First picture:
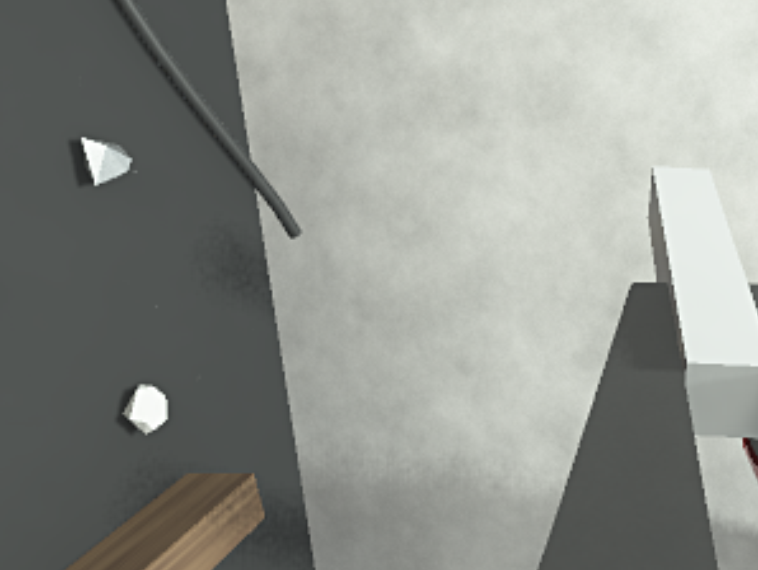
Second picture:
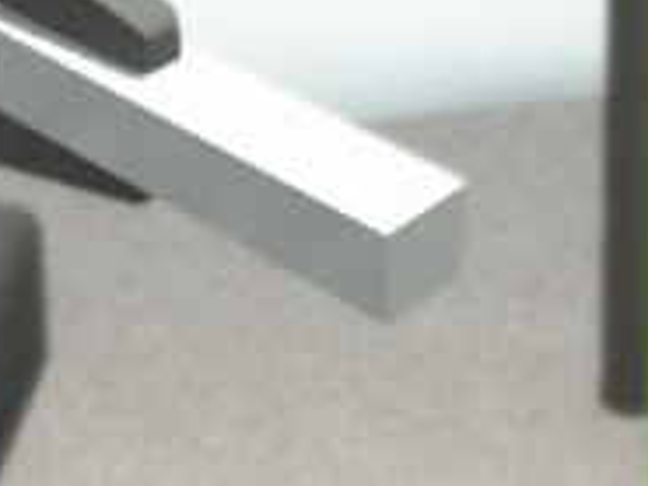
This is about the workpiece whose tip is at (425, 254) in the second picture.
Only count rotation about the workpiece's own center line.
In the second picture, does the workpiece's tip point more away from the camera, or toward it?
toward

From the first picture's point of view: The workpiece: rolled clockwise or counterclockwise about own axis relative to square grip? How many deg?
clockwise, 3°
